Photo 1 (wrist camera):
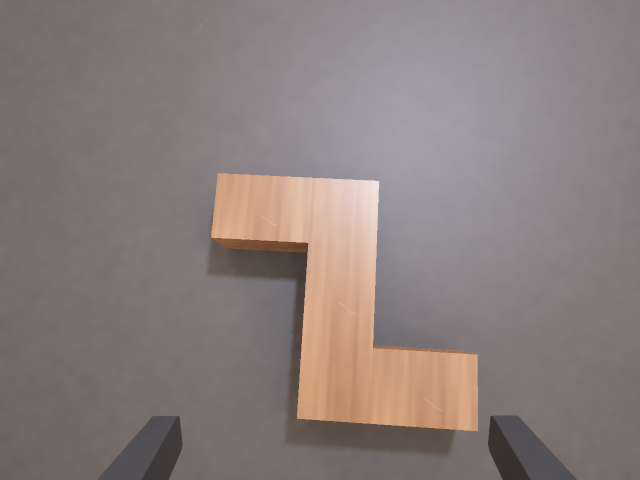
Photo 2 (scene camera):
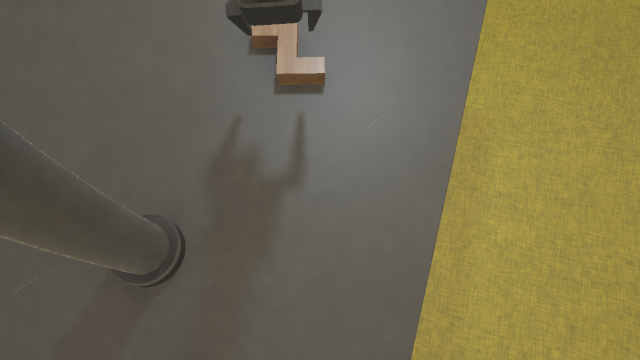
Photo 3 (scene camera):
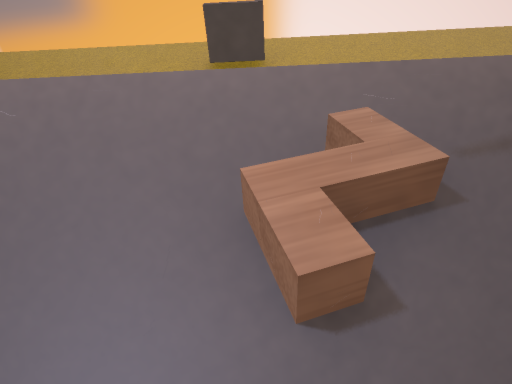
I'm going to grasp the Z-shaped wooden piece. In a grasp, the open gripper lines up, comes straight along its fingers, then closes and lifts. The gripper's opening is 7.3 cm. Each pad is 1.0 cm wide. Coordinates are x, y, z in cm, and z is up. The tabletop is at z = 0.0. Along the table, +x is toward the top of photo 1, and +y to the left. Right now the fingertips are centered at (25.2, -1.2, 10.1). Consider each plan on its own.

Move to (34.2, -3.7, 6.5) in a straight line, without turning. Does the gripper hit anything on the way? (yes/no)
no

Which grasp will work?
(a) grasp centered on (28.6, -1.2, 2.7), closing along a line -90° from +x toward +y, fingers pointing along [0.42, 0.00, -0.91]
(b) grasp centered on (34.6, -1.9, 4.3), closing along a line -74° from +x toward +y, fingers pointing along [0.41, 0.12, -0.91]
(a)

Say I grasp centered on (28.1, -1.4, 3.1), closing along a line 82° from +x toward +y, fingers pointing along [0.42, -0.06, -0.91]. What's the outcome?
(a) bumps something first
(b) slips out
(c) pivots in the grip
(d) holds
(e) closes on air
e

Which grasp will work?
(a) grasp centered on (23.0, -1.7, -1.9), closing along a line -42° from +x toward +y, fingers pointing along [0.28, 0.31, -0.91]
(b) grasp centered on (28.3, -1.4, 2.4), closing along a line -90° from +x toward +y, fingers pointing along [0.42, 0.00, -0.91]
(b)

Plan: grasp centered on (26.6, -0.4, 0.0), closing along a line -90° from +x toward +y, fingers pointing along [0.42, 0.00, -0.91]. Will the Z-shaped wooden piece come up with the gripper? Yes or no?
No
